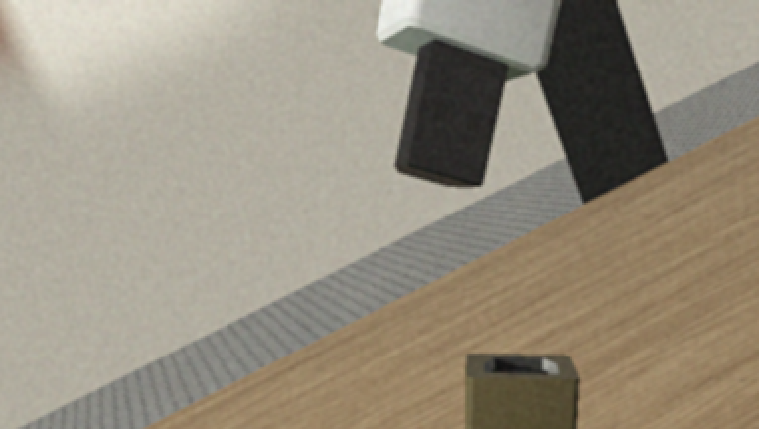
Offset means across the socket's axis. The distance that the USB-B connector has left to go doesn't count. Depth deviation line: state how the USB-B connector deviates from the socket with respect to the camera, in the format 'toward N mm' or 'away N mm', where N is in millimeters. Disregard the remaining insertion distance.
toward 6.3 mm
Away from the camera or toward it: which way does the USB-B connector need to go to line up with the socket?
away
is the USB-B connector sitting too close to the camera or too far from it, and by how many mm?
too close to the camera, 6.3 mm
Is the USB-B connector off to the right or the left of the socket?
It's off to the left.
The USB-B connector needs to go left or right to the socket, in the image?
Right
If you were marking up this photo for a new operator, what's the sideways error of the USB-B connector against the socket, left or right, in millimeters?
Left, 9.7 mm
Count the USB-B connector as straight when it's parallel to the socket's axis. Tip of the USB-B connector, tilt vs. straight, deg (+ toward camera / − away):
11°
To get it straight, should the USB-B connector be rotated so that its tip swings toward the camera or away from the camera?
Away from the camera
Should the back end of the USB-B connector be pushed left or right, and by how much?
Left, 11°
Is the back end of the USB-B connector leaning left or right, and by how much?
Right, 11°
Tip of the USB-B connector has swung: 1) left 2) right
1
